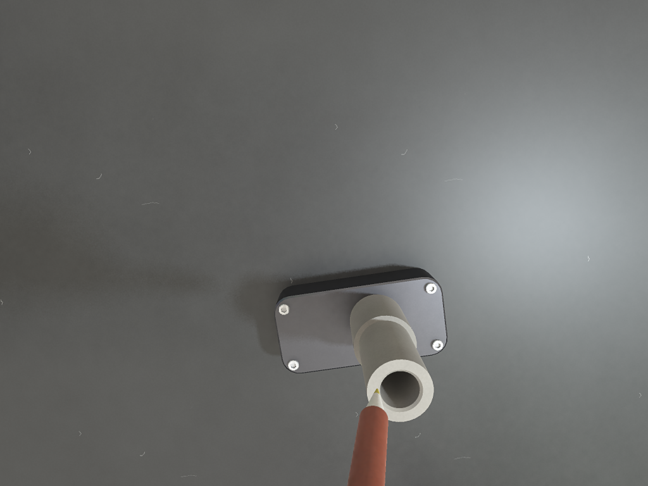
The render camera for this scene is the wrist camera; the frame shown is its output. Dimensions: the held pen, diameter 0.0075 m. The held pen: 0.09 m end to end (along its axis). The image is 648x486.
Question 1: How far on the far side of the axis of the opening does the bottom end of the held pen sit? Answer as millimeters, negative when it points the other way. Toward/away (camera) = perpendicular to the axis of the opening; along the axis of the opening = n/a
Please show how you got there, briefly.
Leading end at x=377, y=389, opening at x=400, y=391
Gap along the axis ≈ 10.3 mm
Pushed straight in, it lands at x=373, y=374
Its miss has a component of 23.4 px to the near side
Scale that way ≈ 2.95 px/mm
Offset = 23.4 / 2.95 = 7.9 mm
Answer: -7.9
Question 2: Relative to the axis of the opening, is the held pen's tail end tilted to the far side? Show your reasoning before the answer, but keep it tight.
Leading end at x=377, y=389
30 mm back along its center line: x=370, y=451
If it were straight, that would be at x=392, y=454
The difference has a component of 7.2 px to the near side
At about 4.04 px/mm, that's 7.2 / 4.04 = 1.8 mm
Its tail end leans asin(1.8 / 30) = 3° that way, so its leading end points to the far side
Answer: No
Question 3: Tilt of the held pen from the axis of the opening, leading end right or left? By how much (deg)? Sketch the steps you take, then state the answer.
Leading end at x=377, y=389
30 mm back along its center line: x=370, y=451
If it were straight, that would be at x=392, y=454
The difference has a component of 20.4 px left
At about 4.41 px/mm, that's 20.4 / 4.41 = 4.6 mm
Its tail end leans asin(4.6 / 30) = 9° that way, so its leading end points right
Answer: Right, 9°
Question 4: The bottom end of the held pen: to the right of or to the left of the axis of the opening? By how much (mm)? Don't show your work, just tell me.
Left, 6.7 mm
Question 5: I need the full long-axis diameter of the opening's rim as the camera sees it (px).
40 px
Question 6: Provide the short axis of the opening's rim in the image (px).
37 px
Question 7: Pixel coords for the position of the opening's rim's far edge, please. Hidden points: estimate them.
x=405, y=408
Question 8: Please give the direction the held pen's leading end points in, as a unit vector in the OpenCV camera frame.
[0.17, -0.14, 0.97]
